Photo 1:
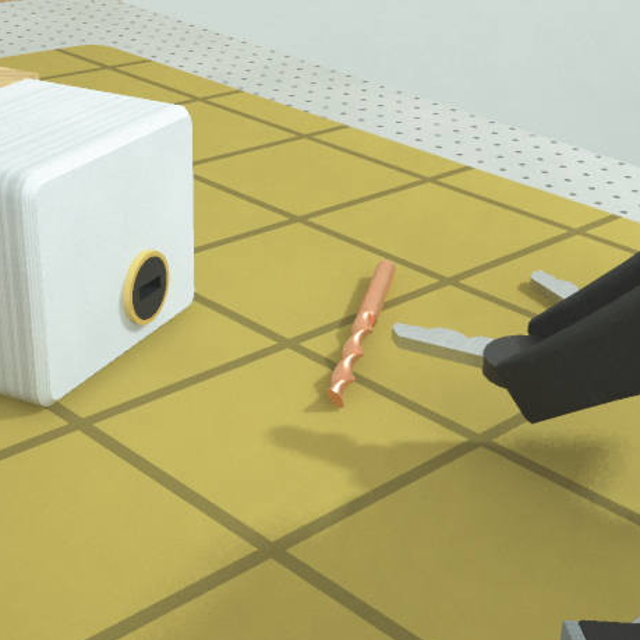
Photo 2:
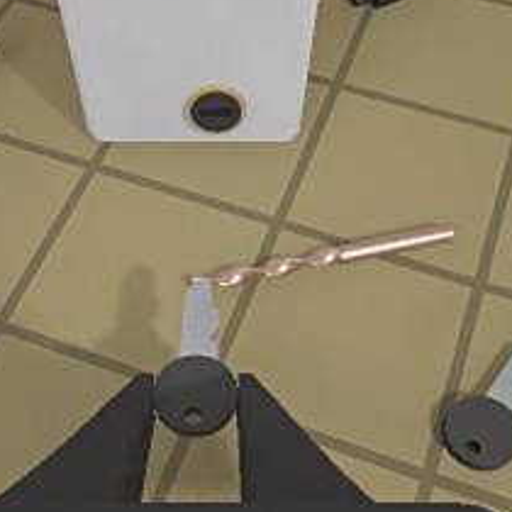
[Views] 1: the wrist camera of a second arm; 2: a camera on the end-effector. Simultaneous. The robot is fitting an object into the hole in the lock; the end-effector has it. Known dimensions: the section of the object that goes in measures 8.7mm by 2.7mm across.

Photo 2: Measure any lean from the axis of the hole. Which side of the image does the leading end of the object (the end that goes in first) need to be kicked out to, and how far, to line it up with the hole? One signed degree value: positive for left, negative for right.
4°
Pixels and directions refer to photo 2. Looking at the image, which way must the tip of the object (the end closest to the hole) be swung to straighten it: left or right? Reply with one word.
left
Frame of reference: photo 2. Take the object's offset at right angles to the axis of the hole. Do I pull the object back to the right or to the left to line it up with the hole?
right
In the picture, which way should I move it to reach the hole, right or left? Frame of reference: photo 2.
right
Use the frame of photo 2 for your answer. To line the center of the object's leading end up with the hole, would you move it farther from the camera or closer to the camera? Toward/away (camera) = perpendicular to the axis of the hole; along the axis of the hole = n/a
farther
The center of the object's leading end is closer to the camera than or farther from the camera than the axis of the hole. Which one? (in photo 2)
closer
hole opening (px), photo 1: (149, 288)
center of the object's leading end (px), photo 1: (394, 330)
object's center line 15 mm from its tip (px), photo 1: (460, 346)
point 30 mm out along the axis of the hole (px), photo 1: (267, 315)
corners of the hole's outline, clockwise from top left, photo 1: (138, 288), (160, 274), (160, 287), (139, 301)
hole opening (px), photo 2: (216, 112)
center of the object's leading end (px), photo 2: (206, 284)
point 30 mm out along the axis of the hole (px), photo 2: (215, 196)
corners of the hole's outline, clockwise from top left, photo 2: (199, 108), (232, 108), (232, 117), (200, 117)
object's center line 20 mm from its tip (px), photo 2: (199, 356)
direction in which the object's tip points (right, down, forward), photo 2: [0.07, -0.90, 0.43]
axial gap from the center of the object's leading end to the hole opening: 61 mm
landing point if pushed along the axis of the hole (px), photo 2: (207, 99)
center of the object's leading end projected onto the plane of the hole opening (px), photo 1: (143, 272)
